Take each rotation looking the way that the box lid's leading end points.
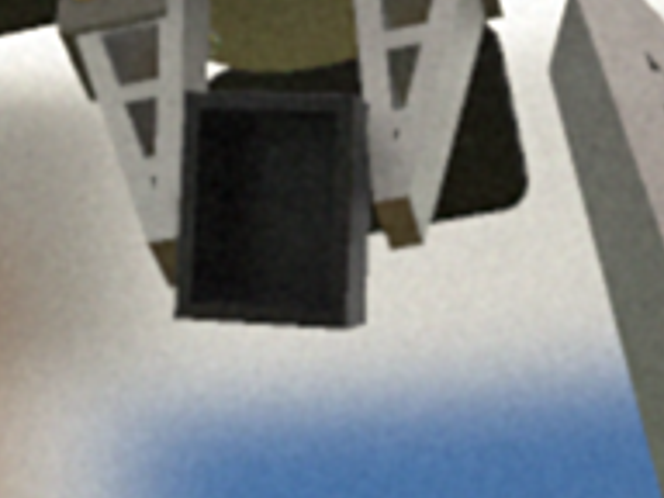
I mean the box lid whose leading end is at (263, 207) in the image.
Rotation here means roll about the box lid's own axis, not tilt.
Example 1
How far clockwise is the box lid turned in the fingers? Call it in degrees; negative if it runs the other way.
-13
